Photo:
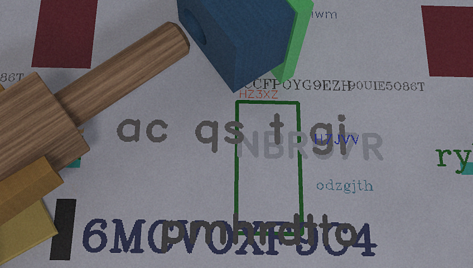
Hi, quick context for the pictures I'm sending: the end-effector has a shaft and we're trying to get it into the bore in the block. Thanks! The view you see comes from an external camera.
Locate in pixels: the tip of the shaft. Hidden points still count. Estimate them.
[181, 35]
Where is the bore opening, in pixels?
[195, 26]
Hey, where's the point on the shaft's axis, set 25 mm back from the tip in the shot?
[129, 69]
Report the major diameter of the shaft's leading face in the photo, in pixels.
28
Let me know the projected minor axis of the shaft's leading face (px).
7
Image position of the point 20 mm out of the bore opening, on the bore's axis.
[151, 51]
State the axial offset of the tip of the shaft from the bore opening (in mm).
6
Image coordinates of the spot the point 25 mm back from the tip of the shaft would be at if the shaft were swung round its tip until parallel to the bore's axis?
[127, 66]
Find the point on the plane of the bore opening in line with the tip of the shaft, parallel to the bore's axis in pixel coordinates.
[194, 27]
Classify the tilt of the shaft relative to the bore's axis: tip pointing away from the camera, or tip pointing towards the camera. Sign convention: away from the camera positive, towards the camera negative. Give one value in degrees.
1.4
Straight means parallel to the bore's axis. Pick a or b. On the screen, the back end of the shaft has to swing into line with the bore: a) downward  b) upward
b
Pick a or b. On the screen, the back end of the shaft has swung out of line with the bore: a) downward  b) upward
a
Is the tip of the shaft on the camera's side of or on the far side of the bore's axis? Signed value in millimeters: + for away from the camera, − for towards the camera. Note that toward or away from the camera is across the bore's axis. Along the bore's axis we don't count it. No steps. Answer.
1
